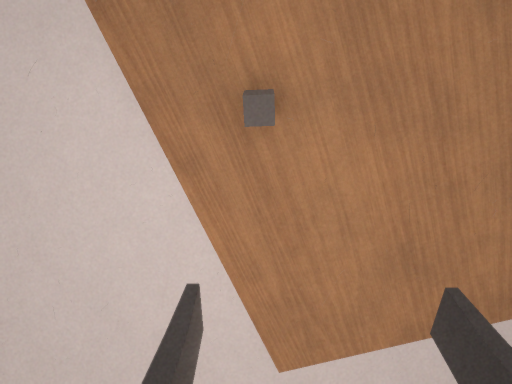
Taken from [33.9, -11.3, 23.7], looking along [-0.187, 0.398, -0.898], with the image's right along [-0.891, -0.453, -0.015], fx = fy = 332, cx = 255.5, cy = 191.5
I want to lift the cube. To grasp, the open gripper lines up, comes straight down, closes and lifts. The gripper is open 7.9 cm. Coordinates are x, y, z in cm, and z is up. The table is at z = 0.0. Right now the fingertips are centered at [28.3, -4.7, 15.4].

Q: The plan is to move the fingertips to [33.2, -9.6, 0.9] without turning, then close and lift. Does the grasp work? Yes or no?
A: No

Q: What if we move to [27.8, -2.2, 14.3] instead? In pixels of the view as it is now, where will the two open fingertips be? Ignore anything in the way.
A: [195, 331] and [393, 334]

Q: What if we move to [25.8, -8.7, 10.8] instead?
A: [309, 185] and [494, 188]

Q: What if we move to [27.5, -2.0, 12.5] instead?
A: [205, 303] and [380, 305]

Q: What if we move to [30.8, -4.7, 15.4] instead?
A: [131, 281] and [376, 285]

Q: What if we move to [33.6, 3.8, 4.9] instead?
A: [109, 247] and [222, 249]

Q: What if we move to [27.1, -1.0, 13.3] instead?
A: [202, 333] and [380, 336]
